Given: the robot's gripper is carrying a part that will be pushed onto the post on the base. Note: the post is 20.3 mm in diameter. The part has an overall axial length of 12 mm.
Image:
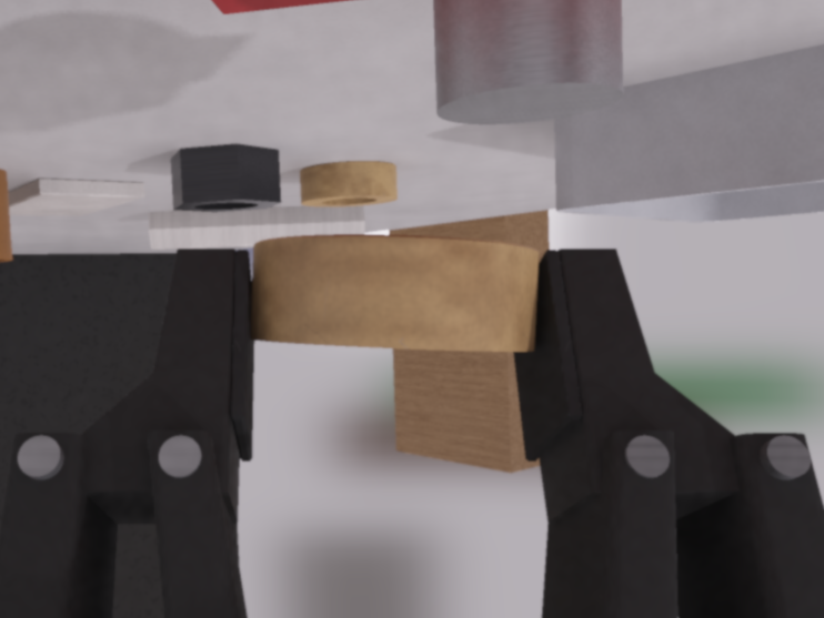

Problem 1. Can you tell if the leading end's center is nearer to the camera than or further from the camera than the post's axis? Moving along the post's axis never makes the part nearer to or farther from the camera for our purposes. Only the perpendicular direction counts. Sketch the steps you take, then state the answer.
Leading end at (393, 249), post at (527, 105)
Gap along the axis ≈ 14.9 mm
Pushed straight on, it lands at (389, 134)
Its miss has a component of 16.5 px further from the camera
Scale that way ≈ 1.62 px/mm
Offset = 16.5 / 1.62 = 10.2 mm
Final answer: further

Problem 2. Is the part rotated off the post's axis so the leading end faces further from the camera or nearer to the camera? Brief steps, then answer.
If it were straight, the part would be seen about 87° from end-on
It's seen about 85° from end-on
Its tail end leans 87 - 85 = 2° nearer to the camera, so its leading end points further from the camera
Final answer: further

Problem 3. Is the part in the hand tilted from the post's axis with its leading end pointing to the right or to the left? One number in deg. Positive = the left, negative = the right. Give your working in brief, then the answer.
Leading end at (393, 249)
10 mm back along its center line: (390, 325)
If it were straight, that would be at (395, 325)
The difference has a component of 5.5 px to the left
At about 7.62 px/mm, that's 5.5 / 7.62 = 0.7 mm
Its tail end leans asin(0.7 / 10) = 4° that way, so its leading end points to the right
Final answer: -4

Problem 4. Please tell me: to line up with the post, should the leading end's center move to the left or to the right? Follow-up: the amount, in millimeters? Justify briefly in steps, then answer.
Leading end at (393, 249), post at (527, 105)
Gap along the axis ≈ 14.9 mm
Pushed straight on, it lands at (389, 134)
Its miss has a component of 138.2 px to the left
Scale that way ≈ 8.4 px/mm
Offset = 138.2 / 8.4 = 16.5 mm
Final answer: 16.5 mm right

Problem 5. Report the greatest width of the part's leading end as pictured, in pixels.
284

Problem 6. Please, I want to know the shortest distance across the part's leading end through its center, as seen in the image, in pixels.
26

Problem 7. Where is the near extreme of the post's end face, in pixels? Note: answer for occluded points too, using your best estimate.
(535, 84)

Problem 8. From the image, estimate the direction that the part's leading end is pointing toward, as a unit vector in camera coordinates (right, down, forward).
[0.04, -1.00, -0.03]
